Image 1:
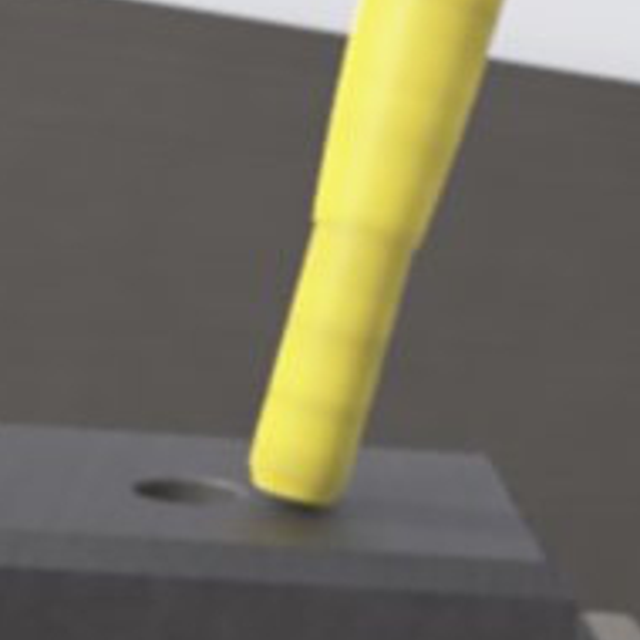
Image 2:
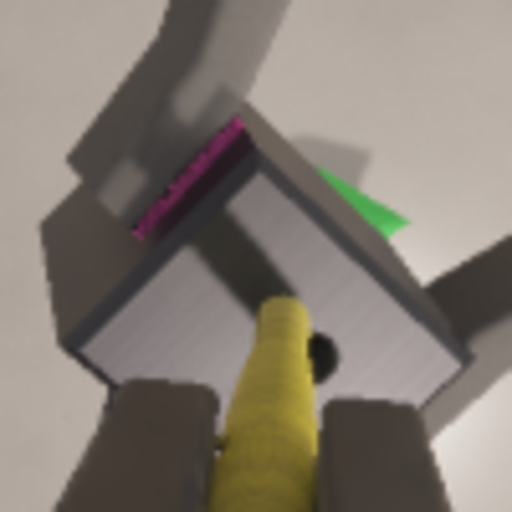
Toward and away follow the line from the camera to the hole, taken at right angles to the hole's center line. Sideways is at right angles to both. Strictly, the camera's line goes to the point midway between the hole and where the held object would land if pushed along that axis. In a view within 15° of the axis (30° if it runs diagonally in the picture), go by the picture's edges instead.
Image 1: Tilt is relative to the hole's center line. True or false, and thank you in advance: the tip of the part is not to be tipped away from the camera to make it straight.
False

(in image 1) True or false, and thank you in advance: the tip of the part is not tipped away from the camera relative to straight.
True

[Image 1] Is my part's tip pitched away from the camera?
No.

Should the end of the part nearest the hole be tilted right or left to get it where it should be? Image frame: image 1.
right

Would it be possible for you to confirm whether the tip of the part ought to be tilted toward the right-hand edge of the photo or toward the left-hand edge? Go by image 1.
It ought to be tilted toward the right-hand edge.

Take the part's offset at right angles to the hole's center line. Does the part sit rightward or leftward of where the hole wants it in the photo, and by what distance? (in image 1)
Rightward, 6.3 mm

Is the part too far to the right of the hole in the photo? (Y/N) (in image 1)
Y

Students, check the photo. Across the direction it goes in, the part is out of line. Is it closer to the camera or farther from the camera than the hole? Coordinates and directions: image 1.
Closer

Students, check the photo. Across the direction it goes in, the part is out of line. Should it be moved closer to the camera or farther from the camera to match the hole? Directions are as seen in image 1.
Farther

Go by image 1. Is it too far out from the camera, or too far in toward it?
Too far in toward the camera, 1.7 mm.
